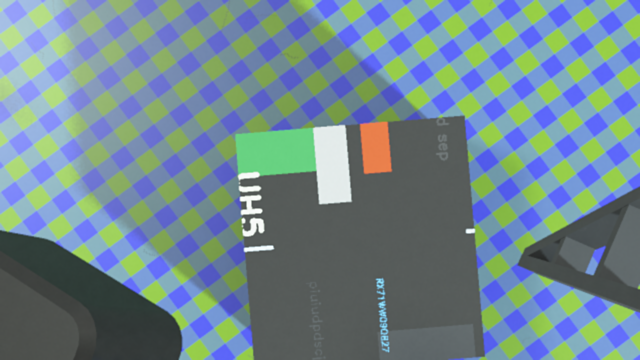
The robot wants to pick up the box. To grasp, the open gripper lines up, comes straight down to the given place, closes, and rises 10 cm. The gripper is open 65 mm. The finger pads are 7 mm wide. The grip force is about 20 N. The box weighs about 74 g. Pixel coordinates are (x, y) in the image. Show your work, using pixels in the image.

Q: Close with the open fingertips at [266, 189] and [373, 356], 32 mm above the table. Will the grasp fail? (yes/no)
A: Way in: a finger hits the box at [262, 170].
Answer: yes
